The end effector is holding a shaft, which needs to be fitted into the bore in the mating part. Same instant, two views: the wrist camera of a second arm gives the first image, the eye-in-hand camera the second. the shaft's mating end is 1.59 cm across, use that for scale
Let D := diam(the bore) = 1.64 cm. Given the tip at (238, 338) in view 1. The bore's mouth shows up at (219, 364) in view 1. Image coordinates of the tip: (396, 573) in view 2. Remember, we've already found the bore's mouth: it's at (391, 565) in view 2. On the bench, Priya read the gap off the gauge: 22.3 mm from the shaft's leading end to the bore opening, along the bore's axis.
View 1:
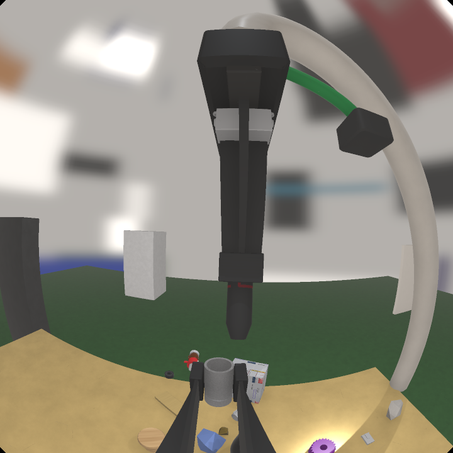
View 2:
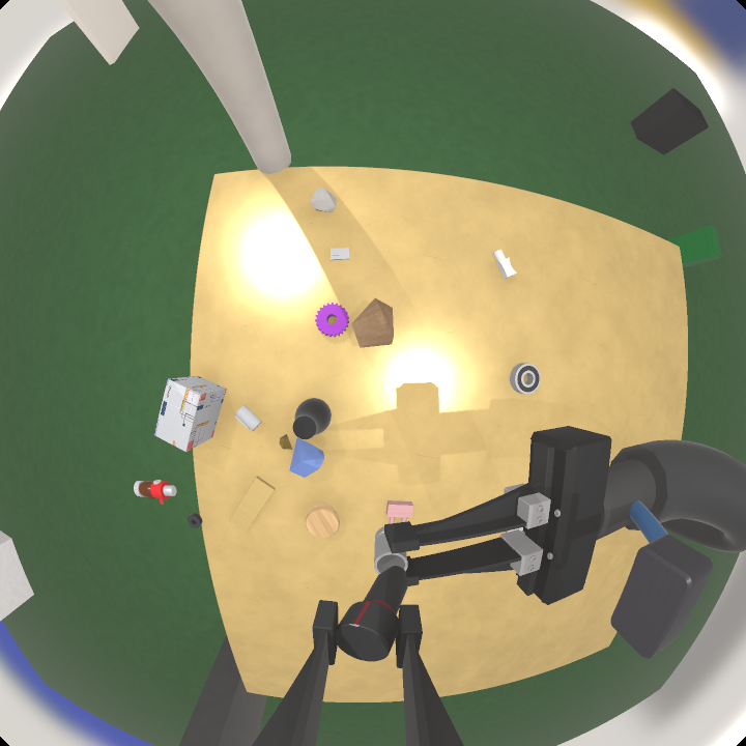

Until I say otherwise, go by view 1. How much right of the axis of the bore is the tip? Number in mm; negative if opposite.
11.2
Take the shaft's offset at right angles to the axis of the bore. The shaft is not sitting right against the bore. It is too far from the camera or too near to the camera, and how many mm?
Too near to the camera, by 2.1 mm.
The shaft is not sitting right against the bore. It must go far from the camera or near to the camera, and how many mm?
Far from the camera, by 2.1 mm.
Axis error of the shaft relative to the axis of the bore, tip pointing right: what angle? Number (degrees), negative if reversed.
0
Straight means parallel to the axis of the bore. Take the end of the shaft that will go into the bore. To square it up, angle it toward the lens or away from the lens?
Away from the lens
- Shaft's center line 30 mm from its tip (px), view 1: (239, 291)
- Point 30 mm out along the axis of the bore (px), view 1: (220, 325)
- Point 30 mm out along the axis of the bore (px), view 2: (392, 598)
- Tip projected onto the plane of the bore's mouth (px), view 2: (395, 550)
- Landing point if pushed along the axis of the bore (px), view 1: (236, 367)
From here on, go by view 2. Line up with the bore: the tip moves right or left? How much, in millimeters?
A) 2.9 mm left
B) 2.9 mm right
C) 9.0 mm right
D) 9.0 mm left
A
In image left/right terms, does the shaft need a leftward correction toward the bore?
Yes
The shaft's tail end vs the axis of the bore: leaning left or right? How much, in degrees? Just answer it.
Left, 17°
